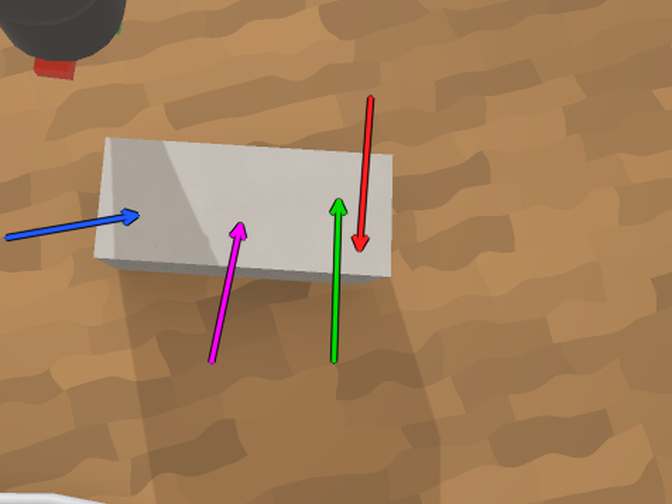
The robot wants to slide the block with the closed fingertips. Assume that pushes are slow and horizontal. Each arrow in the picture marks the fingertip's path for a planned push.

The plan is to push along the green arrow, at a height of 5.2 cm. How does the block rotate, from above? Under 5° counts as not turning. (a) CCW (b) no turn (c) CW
a
